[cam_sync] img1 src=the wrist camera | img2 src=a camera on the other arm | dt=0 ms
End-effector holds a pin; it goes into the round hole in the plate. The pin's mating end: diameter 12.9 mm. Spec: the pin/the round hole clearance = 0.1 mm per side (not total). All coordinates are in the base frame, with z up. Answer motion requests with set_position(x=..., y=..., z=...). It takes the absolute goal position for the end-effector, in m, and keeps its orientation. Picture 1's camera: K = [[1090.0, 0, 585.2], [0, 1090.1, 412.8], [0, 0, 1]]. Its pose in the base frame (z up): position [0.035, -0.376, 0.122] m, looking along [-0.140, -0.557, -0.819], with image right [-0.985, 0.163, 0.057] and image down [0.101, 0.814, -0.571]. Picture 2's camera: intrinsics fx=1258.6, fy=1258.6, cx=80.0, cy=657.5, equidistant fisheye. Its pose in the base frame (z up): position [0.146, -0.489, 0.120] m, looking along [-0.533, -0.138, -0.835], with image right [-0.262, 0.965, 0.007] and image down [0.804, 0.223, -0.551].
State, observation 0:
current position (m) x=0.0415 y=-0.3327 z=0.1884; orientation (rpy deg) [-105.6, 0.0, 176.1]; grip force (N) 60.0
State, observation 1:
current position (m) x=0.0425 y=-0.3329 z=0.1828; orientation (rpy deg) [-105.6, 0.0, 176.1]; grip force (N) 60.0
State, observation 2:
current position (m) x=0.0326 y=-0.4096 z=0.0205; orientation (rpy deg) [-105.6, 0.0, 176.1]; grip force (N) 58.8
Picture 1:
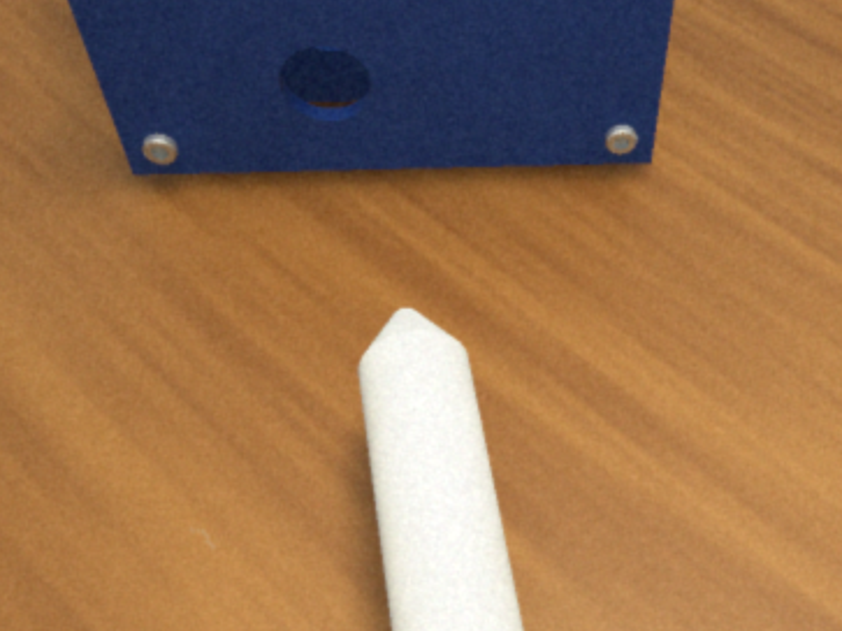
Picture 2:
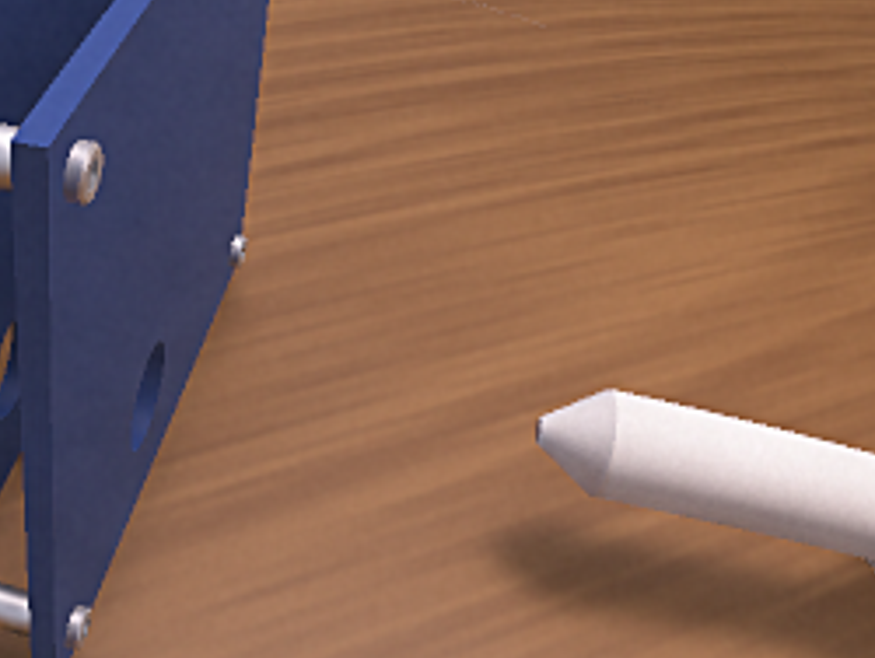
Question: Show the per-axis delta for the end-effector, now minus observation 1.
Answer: x=-0.0099 y=-0.0767 z=-0.1623
